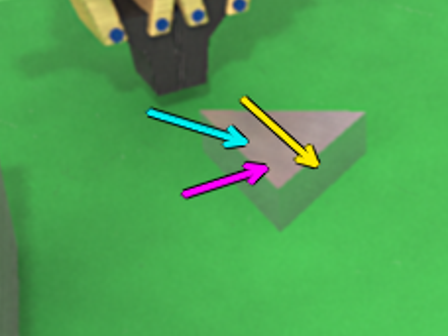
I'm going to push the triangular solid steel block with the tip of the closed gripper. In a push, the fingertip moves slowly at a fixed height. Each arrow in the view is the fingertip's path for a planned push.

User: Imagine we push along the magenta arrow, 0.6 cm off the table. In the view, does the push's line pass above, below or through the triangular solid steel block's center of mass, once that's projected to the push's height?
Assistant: Through it

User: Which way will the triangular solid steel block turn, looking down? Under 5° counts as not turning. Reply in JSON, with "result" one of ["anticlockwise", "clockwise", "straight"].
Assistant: {"result": "straight"}
